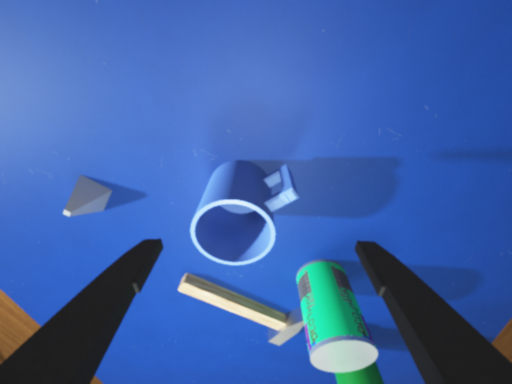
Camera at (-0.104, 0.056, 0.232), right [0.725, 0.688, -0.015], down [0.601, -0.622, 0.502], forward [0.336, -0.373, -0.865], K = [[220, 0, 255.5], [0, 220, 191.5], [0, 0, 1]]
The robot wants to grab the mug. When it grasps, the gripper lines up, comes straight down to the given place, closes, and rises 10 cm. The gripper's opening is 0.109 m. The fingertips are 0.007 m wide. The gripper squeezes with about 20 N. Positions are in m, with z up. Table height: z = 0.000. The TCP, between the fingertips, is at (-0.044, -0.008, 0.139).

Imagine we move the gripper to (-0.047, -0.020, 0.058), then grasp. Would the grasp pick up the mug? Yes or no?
No
